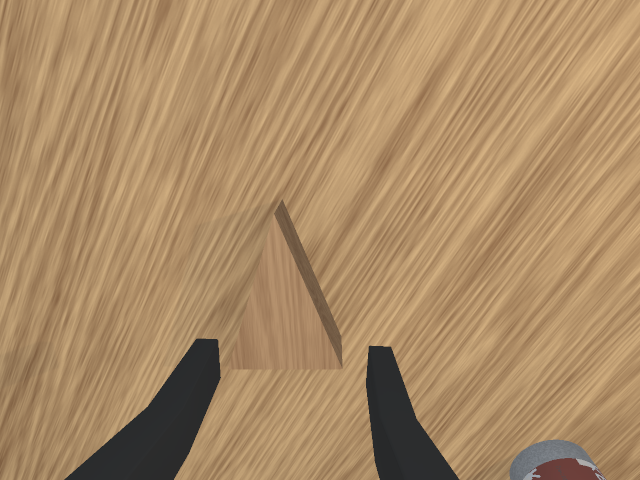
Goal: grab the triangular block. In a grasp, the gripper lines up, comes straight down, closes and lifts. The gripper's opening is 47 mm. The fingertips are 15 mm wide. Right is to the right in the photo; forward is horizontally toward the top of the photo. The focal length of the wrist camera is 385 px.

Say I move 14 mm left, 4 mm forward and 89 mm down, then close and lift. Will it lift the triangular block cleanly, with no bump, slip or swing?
Yes

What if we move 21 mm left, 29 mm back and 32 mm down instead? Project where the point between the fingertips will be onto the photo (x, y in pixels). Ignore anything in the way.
[253, 372]

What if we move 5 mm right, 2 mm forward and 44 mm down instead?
[316, 292]
